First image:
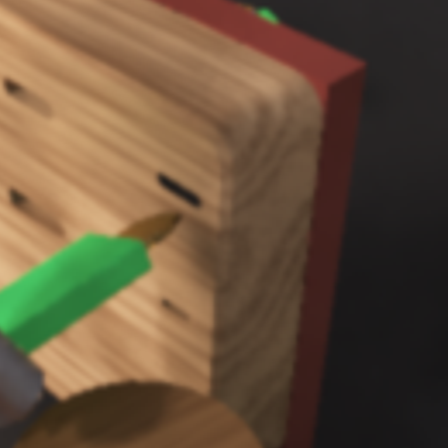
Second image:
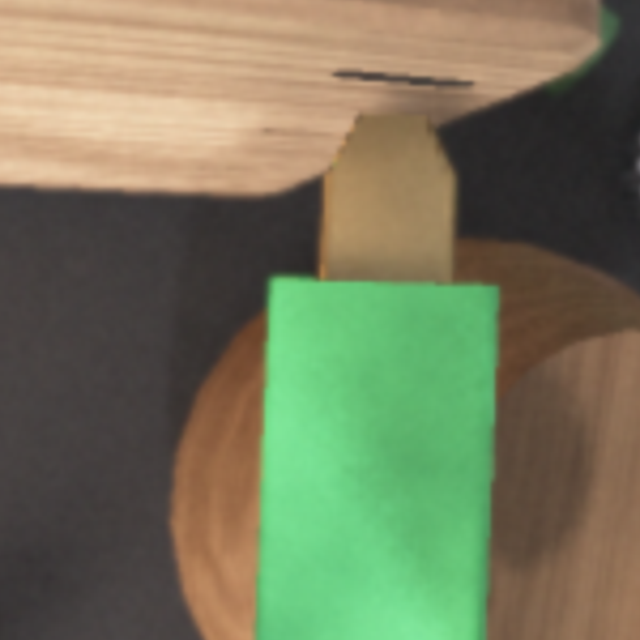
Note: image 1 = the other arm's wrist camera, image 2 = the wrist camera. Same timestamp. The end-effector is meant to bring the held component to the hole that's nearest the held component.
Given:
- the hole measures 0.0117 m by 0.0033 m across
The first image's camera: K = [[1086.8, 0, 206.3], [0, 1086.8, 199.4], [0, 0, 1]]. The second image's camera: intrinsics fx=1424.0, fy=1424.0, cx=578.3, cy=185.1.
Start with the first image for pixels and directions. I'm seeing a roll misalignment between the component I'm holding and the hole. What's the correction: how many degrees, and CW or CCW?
26° CW
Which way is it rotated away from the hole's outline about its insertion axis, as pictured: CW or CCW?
CCW
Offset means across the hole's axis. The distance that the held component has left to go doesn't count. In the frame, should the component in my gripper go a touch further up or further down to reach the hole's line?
up
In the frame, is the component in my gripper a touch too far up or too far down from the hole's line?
down
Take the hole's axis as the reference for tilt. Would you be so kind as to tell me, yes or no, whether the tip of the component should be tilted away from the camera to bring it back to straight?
Yes
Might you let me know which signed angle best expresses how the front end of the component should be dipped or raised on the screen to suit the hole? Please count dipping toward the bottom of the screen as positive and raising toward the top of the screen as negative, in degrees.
+3°
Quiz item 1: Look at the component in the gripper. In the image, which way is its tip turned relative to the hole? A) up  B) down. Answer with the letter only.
A
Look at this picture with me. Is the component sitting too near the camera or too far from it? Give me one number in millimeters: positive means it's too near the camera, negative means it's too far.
-2.7 mm
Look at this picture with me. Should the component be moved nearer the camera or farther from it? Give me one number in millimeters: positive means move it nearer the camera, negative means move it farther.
+2.7 mm
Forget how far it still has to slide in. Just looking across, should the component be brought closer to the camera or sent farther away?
closer
